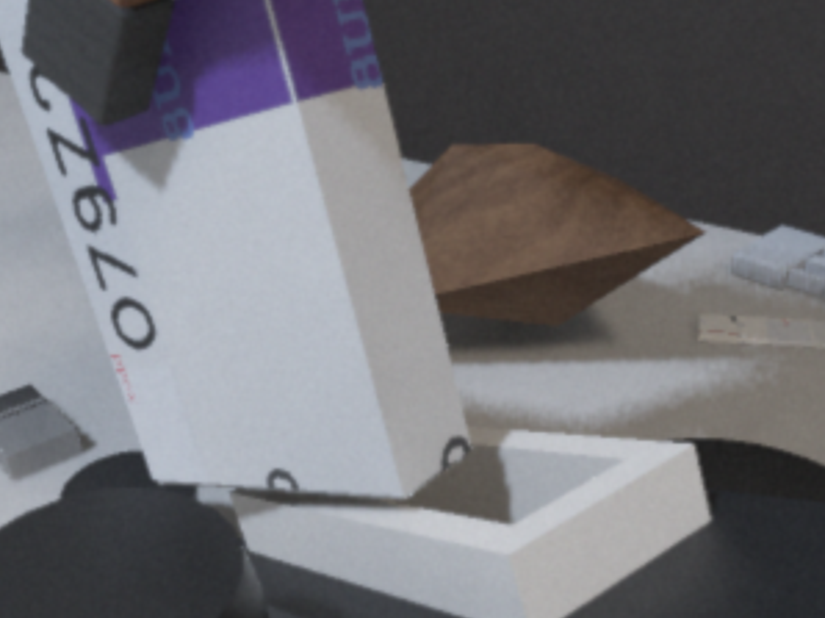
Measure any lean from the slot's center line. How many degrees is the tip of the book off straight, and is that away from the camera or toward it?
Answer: 3°, away from the camera
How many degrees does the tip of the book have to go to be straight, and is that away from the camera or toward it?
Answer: 3°, toward the camera
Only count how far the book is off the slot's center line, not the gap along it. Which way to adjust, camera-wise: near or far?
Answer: Near.
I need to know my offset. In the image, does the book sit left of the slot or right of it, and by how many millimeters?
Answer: Left of it, 19.8 mm
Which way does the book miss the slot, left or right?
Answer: left
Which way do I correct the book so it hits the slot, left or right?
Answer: right
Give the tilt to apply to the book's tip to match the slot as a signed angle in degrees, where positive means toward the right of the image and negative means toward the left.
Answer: +2°
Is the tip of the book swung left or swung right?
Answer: It's swung left.
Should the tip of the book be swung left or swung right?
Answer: It should be swung right.
